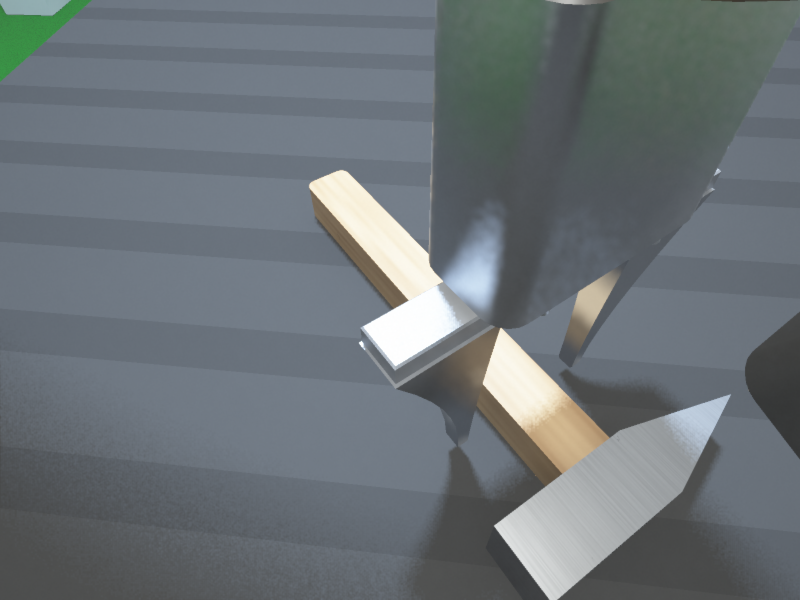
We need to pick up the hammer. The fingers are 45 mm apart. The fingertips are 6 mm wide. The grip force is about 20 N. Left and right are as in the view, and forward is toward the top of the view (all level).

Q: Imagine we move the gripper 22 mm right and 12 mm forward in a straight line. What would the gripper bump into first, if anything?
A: The hammer
